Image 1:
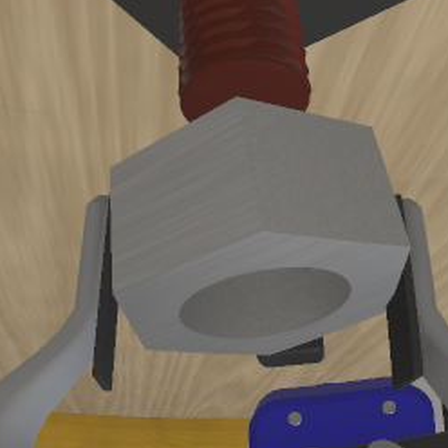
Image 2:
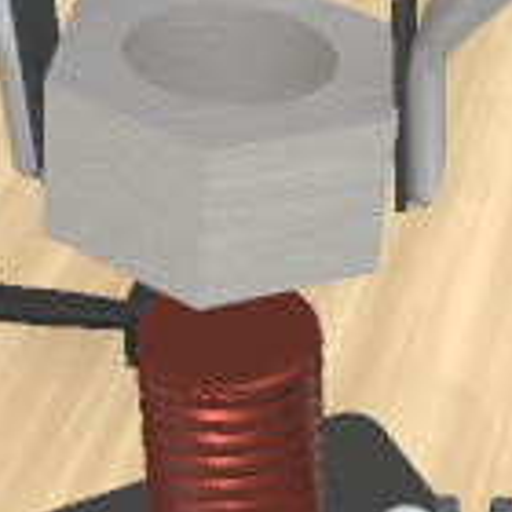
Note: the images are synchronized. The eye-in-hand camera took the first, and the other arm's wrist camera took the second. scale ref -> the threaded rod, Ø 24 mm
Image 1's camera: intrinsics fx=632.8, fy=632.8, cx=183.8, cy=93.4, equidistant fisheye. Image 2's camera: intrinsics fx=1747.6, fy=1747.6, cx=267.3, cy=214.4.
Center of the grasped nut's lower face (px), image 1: [246, 188]
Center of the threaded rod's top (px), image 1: [245, 105]
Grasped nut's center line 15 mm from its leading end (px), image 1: [260, 273]
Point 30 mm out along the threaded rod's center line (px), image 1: [255, 265]
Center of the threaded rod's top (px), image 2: [228, 326]
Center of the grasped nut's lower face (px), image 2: [219, 203]
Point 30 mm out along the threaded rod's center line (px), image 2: [219, 124]
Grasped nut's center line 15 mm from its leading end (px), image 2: [227, 93]
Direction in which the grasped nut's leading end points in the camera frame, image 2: [-0.08, 0.84, 0.54]
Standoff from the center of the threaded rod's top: 18 mm
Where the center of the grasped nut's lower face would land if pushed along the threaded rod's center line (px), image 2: [224, 317]
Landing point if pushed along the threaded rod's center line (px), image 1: [240, 100]
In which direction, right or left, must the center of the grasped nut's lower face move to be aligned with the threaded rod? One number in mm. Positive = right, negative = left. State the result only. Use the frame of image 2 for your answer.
0
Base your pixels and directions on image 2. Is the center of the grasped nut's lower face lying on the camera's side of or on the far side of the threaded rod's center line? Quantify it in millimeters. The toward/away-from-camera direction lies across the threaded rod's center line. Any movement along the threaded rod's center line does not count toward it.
2 mm to the far side
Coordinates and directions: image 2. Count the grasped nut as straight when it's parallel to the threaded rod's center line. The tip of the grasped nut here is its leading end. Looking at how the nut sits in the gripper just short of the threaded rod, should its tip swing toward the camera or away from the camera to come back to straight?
Its tip should swing 3° away from the camera.
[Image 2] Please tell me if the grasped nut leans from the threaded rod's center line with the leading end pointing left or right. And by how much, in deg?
6 deg left
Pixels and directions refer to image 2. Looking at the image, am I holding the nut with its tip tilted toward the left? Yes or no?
Yes
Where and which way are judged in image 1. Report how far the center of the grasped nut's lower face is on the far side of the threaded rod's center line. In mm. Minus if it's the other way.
-2
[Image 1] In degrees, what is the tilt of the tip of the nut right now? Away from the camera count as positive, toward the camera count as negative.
+4°
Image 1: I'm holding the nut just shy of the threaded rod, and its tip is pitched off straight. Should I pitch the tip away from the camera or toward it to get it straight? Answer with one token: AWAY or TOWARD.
TOWARD
